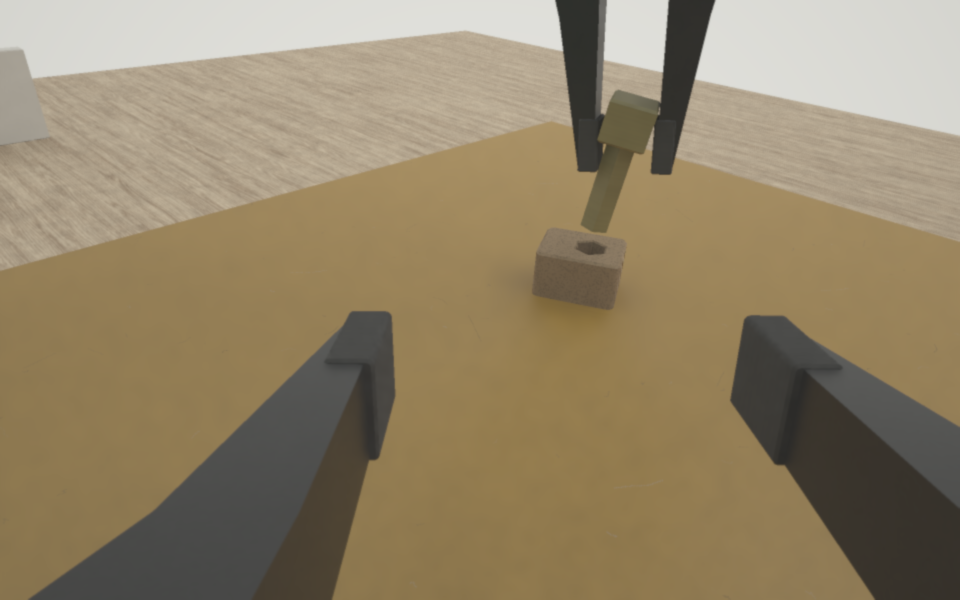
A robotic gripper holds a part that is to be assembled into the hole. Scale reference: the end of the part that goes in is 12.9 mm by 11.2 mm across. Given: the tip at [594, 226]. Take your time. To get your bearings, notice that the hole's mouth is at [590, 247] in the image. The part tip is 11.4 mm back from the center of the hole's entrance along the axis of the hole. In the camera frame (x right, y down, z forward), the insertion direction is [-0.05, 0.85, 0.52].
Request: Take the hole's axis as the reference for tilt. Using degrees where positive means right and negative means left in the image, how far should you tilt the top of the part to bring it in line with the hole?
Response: -9°
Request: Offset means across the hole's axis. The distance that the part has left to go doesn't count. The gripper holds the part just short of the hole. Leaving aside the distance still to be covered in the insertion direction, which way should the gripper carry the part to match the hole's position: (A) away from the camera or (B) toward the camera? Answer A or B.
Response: A
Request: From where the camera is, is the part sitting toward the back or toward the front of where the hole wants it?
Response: front
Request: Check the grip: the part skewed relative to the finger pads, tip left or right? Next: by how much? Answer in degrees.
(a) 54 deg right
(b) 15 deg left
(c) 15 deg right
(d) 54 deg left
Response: b
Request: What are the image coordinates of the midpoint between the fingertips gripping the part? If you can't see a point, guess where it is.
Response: [625, 168]
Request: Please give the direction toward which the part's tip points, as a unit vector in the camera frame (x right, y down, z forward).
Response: [-0.20, 0.81, 0.55]
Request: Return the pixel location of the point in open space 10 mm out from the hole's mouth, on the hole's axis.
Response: [594, 226]
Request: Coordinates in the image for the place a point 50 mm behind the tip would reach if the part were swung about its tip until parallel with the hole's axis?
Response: [613, 105]
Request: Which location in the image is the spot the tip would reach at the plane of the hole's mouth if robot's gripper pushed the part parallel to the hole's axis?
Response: [590, 250]
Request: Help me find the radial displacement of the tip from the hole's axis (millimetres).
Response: 2.7 mm
